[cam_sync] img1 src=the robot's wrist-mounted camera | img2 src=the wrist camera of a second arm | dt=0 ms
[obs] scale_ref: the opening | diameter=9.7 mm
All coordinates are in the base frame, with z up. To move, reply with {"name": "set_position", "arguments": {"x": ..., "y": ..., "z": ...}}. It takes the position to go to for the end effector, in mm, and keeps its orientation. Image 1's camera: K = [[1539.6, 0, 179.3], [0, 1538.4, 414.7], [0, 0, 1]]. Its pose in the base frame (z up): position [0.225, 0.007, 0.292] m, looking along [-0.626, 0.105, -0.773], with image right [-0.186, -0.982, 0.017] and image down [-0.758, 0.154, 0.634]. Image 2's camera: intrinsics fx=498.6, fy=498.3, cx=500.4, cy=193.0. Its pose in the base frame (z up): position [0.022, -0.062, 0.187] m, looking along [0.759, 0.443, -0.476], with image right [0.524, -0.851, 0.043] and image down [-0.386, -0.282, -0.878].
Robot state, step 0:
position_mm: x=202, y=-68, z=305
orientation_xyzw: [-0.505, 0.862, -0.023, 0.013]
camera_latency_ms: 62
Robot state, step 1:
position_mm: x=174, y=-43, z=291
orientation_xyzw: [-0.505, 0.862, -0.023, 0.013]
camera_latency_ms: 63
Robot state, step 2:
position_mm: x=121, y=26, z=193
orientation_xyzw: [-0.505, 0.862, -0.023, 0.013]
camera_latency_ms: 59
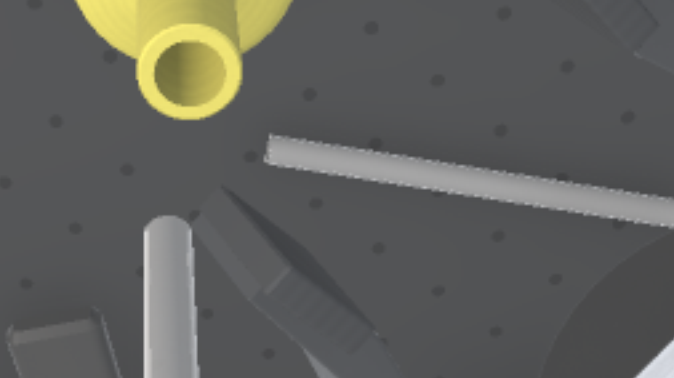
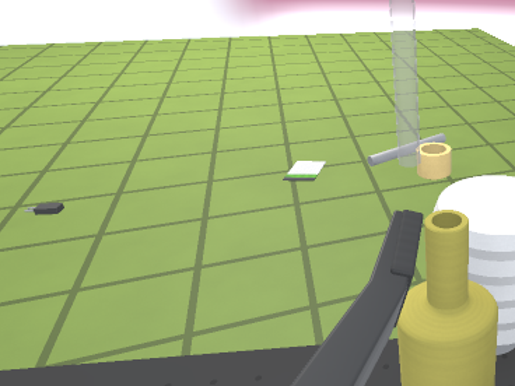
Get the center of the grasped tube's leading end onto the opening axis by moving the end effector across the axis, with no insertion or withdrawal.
{"name": "set_position", "arguments": {"x": 131, "y": 21, "z": 193}}
